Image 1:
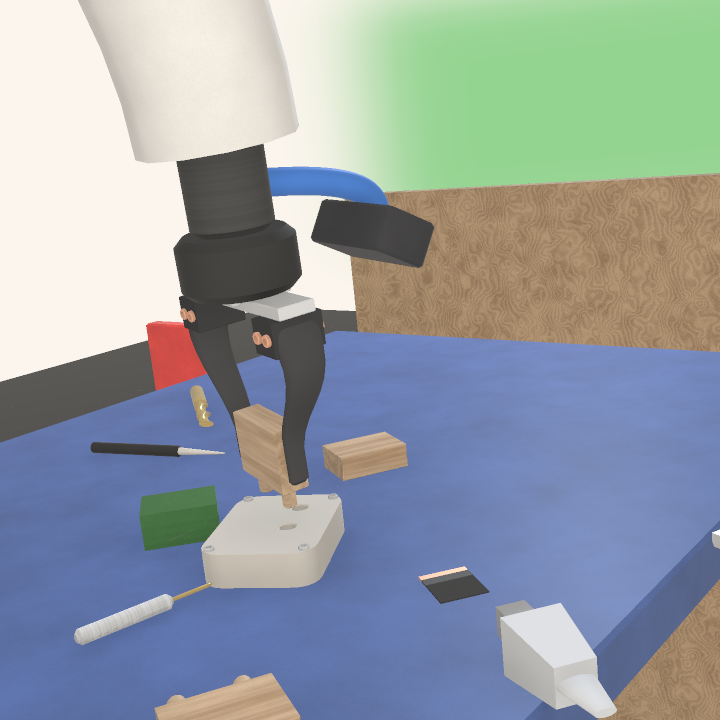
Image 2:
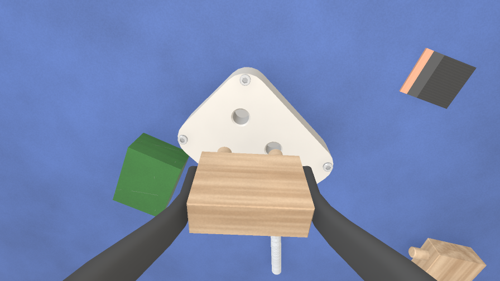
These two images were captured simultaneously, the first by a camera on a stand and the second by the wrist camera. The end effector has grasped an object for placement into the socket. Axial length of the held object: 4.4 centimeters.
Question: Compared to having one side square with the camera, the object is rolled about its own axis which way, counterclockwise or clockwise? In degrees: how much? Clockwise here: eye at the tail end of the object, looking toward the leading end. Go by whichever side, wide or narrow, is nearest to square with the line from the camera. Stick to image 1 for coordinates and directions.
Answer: counterclockwise, 24°
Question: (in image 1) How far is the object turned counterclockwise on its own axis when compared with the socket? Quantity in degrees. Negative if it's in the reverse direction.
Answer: 43
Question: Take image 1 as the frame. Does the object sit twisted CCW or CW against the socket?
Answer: It sits twisted 43° CCW.
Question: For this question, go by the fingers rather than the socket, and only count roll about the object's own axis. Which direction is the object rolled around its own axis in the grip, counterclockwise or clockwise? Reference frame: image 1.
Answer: clockwise
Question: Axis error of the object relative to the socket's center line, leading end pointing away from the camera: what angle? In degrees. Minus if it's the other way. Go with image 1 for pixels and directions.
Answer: 5
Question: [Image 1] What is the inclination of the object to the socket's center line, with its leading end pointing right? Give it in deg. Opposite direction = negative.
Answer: 2
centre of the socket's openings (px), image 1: (293,516)
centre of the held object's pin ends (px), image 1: (278,497)
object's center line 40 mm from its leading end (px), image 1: (266,425)
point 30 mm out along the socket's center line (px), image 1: (286,461)
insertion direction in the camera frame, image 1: [0.10, 0.97, 0.22]
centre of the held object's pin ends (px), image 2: (249,153)
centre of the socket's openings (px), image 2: (257,134)
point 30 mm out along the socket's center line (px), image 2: (255,163)
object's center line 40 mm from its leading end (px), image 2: (249,213)
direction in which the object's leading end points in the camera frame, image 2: [0.00, -0.50, 0.86]
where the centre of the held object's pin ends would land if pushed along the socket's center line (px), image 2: (251,143)
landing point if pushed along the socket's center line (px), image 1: (281,518)
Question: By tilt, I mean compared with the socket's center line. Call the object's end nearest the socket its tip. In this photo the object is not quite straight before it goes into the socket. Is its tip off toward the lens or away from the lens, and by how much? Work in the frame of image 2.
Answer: Toward the lens, 4°
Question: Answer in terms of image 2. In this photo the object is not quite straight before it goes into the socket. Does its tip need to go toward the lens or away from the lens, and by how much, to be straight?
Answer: Away from the lens, 4°
